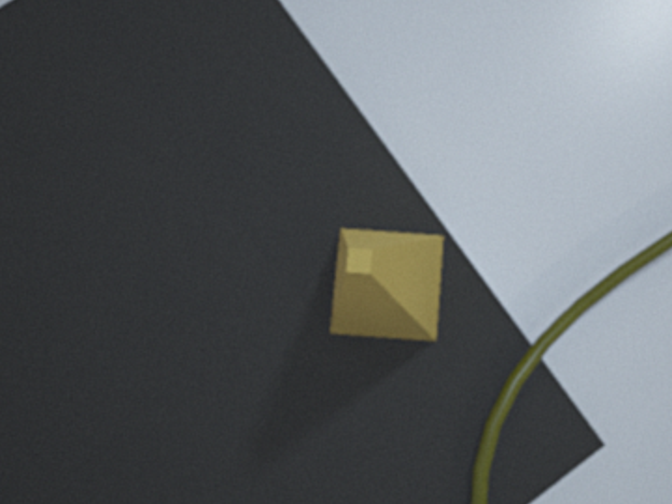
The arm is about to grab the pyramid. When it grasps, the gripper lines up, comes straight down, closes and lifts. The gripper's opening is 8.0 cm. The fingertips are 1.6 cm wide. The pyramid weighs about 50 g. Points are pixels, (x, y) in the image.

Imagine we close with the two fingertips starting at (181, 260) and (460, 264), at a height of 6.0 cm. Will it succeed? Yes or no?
Yes
